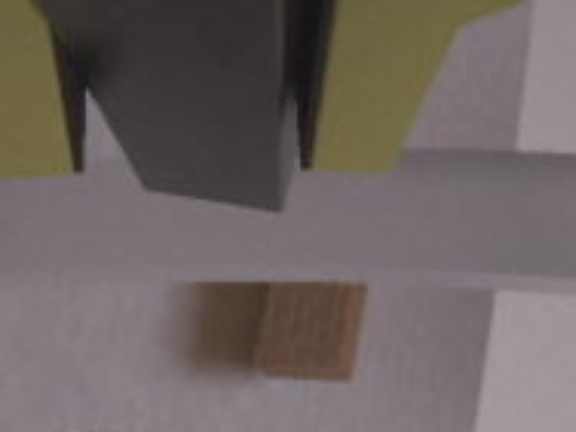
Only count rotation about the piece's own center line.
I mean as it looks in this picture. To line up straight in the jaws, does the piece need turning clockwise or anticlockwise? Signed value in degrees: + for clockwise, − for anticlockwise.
-12

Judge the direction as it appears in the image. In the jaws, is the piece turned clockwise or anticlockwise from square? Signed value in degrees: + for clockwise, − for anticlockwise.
12

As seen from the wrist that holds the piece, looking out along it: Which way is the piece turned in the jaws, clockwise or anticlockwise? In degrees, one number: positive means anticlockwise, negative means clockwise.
-12
